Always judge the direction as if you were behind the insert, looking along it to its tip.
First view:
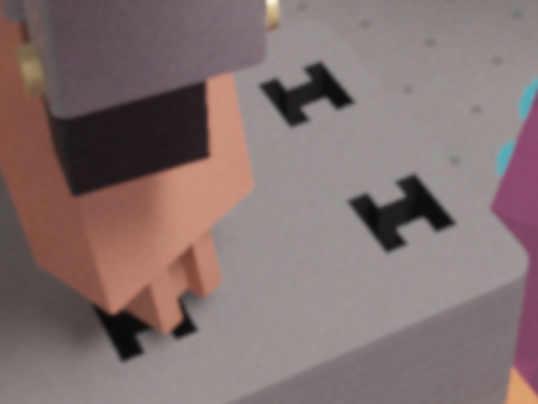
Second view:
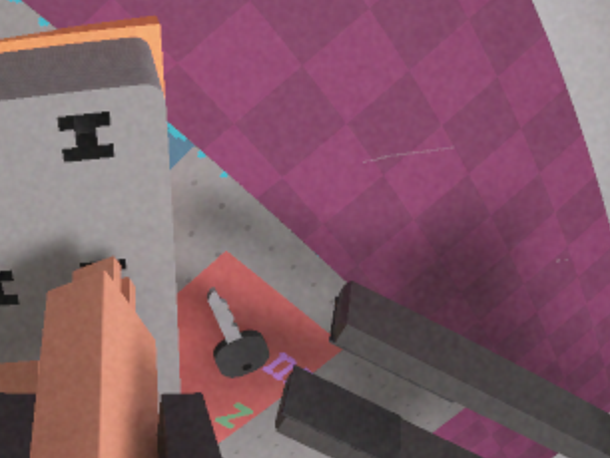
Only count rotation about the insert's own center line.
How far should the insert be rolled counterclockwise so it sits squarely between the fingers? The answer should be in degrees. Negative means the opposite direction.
-28
